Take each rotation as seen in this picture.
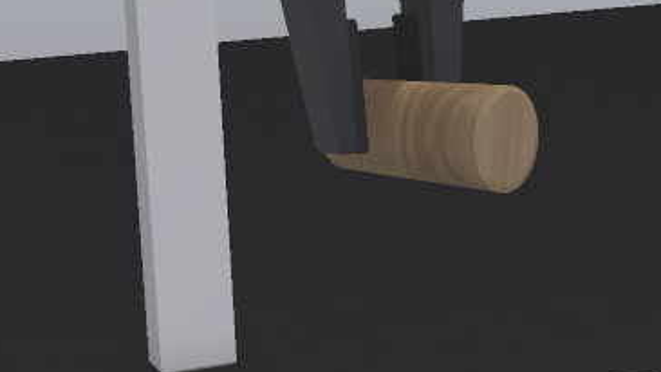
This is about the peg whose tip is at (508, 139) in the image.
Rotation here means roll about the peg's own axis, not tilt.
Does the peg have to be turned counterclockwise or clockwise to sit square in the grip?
Counterclockwise
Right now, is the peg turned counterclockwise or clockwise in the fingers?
Clockwise
